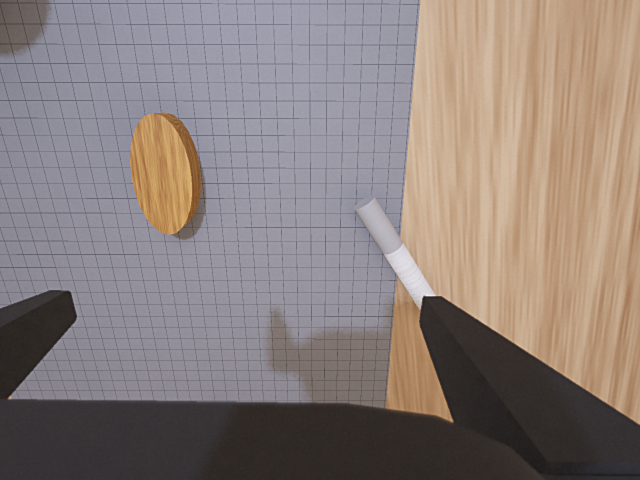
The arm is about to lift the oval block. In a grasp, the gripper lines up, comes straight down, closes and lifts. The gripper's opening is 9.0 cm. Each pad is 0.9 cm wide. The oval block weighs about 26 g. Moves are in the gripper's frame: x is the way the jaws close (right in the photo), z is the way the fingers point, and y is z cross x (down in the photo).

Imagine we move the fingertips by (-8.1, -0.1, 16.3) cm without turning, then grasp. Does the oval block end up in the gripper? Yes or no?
Yes
